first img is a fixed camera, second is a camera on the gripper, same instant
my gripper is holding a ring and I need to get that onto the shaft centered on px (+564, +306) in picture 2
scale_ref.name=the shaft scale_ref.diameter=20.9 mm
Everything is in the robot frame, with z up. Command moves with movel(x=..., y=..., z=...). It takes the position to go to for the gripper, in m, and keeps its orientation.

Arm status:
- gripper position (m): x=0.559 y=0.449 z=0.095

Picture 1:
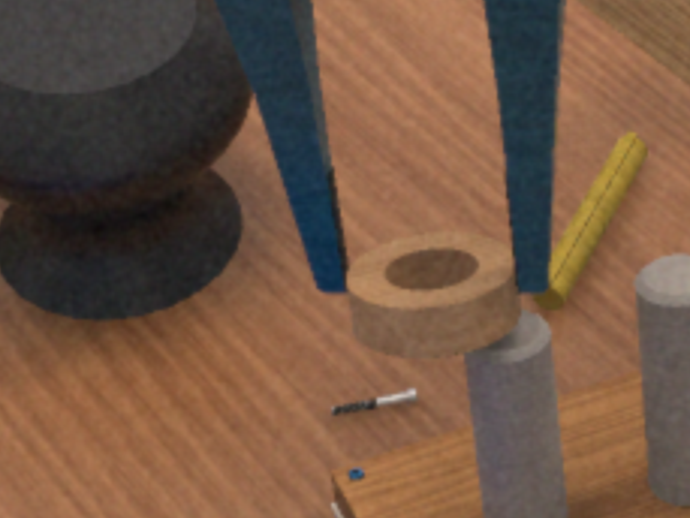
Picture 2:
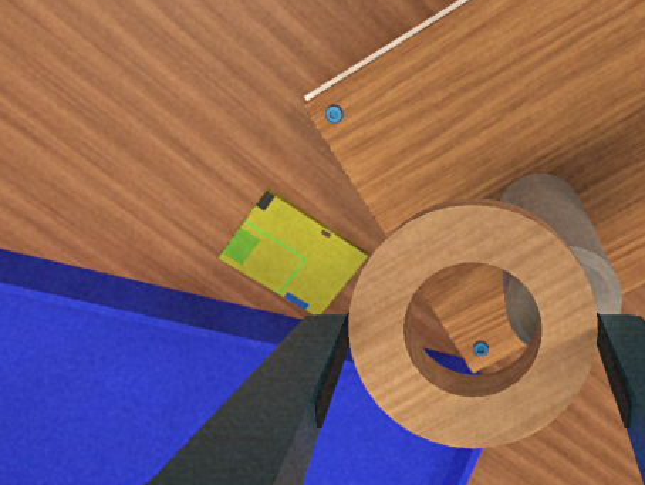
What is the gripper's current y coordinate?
0.449
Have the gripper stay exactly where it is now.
movel(x=0.559, y=0.449, z=0.095)
